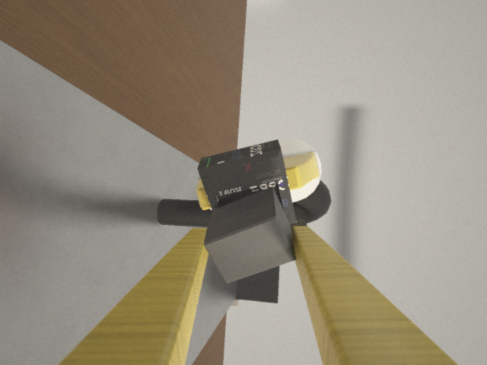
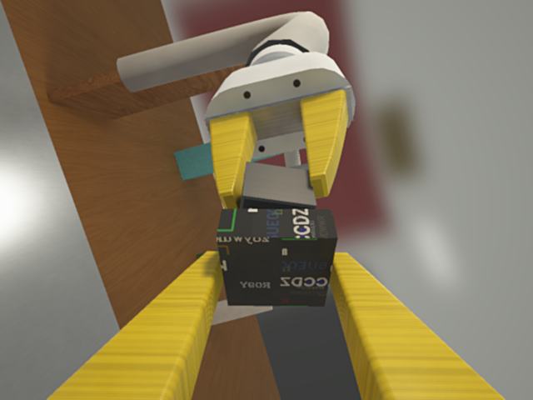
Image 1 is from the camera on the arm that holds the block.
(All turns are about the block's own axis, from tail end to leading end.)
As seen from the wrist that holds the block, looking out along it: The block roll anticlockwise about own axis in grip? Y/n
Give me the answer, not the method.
Yes
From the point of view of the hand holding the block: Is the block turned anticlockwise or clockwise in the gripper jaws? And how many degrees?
Anticlockwise, 23°
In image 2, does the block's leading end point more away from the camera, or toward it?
Toward
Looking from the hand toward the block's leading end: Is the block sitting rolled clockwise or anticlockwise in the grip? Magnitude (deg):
Anticlockwise, 23°
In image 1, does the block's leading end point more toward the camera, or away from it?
Away
